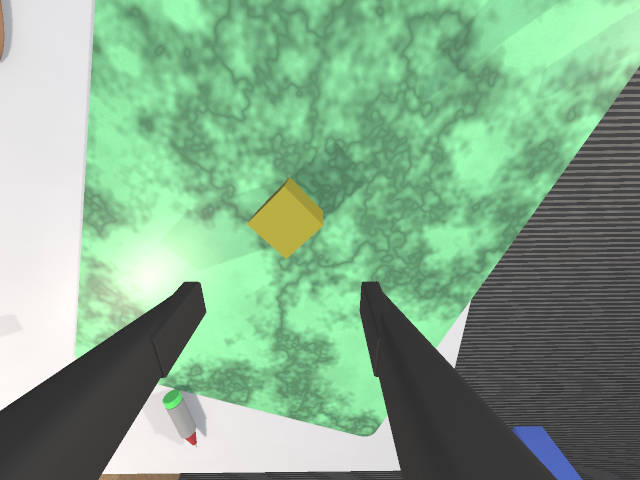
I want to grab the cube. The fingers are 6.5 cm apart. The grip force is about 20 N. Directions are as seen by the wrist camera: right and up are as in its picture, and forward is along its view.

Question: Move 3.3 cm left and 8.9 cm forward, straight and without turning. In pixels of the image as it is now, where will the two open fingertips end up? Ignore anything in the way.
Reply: (211, 272) and (298, 271)

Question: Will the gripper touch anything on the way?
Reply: No.
